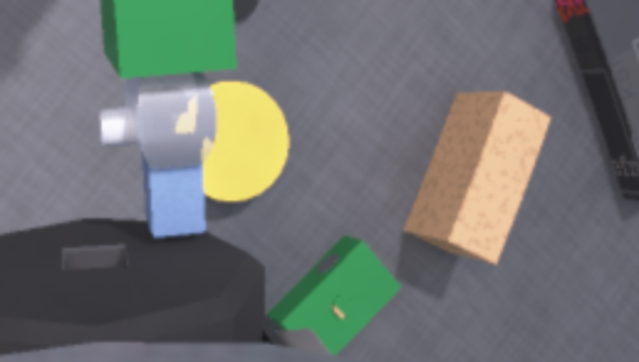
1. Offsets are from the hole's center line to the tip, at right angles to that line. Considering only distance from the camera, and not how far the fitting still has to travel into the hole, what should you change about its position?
Move it closer to the camera

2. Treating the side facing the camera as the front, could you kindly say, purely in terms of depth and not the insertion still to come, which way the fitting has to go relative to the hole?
Toward the front

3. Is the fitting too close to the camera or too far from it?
Too far

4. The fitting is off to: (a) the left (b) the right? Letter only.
b
